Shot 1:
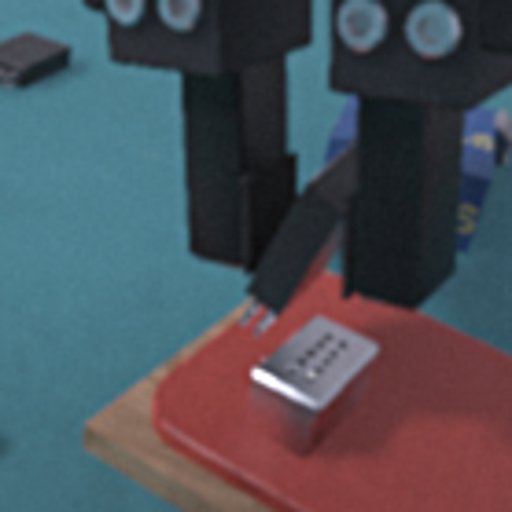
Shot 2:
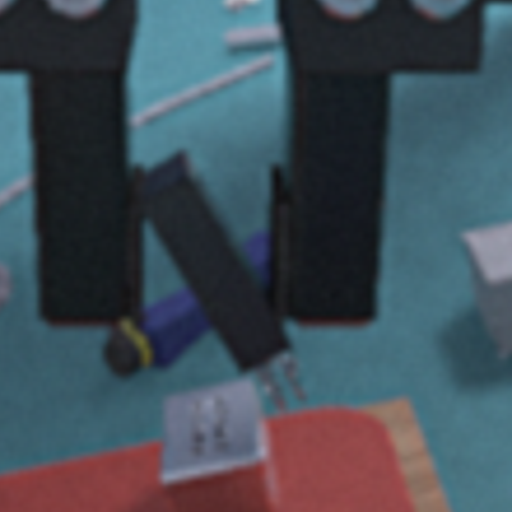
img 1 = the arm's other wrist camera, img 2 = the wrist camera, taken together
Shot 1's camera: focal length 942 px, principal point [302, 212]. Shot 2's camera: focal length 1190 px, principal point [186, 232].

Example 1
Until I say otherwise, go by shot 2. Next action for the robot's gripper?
Tilt the gripped part's tail end 16.2 degrees to the right and 3.3 degrees nearer to the camera, pivoting on its leading end. Turn it 4.2 degrees clockwise, as seen from its tail end. Shift the gripped part 9.6 mm to the left and 1.1 mm further from the camera. Then guide it straight in.

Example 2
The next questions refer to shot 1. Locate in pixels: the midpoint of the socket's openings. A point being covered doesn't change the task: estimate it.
[318, 356]

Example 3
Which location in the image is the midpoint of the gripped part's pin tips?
[267, 311]

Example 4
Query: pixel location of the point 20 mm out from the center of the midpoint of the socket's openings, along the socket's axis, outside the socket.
[348, 239]

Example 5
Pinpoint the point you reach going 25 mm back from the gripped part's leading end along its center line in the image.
[341, 188]

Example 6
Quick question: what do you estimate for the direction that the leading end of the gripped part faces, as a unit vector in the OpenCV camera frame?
[-0.40, 0.70, 0.59]

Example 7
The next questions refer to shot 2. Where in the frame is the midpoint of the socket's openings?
[209, 424]

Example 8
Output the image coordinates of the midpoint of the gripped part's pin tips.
[289, 386]

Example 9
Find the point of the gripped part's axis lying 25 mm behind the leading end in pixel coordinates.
[174, 195]

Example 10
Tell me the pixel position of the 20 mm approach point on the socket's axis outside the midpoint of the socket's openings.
[165, 260]

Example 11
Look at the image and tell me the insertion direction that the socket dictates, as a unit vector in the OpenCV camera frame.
[0.24, 0.92, 0.32]

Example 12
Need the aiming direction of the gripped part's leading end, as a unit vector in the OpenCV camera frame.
[0.50, 0.83, 0.25]

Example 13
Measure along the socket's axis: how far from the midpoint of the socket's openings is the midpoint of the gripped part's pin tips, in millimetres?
2.8 mm

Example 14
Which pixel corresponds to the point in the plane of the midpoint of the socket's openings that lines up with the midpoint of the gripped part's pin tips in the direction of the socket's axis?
[294, 408]

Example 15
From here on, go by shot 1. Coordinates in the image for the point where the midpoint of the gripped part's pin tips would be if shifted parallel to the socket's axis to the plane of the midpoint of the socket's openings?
[264, 326]

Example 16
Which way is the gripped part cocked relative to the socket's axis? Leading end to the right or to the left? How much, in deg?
Left, 14.2 degrees

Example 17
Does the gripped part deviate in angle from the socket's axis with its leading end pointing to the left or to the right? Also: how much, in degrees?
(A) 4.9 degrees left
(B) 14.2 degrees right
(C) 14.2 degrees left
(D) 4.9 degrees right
C

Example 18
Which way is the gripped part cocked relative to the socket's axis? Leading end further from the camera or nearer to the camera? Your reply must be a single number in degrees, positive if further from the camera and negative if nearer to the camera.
8.5

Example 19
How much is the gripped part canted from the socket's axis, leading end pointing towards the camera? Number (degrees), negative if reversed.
-8.5
